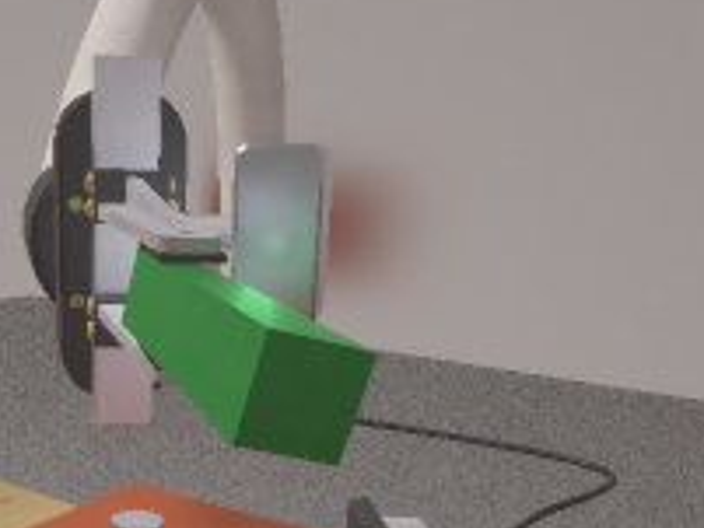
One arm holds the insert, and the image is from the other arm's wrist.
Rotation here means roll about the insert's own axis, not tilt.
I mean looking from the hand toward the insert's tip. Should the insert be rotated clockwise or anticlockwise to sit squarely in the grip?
Clockwise

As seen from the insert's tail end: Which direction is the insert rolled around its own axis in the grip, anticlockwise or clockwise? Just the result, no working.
Anticlockwise

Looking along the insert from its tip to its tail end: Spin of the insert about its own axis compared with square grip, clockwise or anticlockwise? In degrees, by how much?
Clockwise, 12.8°

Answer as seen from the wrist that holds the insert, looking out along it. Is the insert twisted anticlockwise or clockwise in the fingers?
Anticlockwise
